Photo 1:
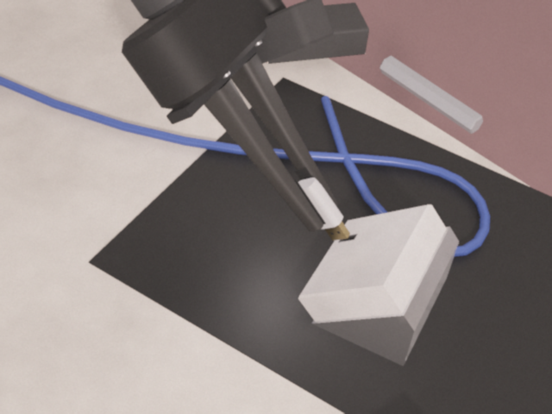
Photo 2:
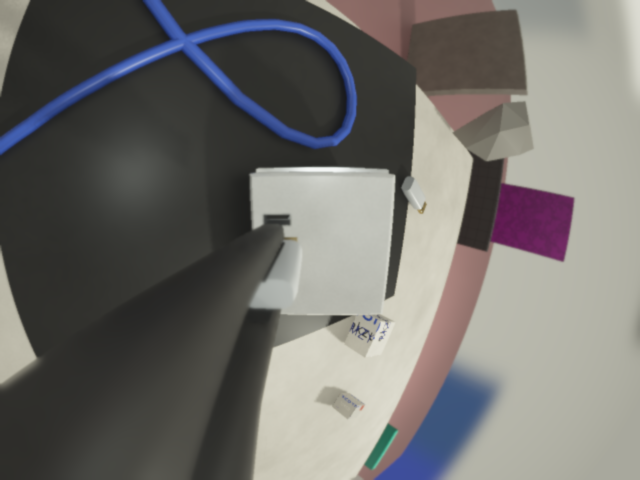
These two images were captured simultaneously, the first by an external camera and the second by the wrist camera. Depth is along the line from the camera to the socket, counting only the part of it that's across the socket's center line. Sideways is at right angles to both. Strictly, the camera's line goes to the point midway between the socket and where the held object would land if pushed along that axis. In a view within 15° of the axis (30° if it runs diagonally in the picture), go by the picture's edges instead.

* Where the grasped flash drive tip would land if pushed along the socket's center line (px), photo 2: (286,236)
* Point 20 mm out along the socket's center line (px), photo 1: (331,213)
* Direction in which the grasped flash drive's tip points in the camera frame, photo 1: [0.54, 0.74, 0.40]
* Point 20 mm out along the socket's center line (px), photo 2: (268,231)
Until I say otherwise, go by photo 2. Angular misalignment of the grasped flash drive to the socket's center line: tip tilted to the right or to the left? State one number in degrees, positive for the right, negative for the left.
-2
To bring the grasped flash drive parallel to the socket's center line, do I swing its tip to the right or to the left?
Right
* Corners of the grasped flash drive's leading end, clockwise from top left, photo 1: (335,235), (350,233), (347,238), (332,240)
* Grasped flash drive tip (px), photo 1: (341,237)
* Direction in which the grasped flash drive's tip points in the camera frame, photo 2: [-0.01, -0.33, 0.94]
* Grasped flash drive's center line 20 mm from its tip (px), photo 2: (277,260)
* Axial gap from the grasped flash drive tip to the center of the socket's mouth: 7 mm
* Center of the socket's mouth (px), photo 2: (276,219)
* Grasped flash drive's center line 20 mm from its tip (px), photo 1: (324,212)
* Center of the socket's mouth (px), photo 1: (347,238)
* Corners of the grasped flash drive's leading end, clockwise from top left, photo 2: (269,236), (297,236), (297,246), (270,246)
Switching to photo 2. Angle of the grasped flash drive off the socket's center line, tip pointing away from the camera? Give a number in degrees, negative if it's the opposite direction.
-1
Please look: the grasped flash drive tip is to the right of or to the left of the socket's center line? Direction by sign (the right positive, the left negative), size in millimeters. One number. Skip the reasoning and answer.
7
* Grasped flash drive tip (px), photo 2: (283,241)
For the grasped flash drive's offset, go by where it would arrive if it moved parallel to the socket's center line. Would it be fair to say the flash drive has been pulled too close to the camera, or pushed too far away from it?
pushed
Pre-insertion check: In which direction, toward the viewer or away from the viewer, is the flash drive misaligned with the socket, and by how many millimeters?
Away from the viewer, 5 mm
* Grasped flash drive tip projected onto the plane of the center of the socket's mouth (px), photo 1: (347,245)
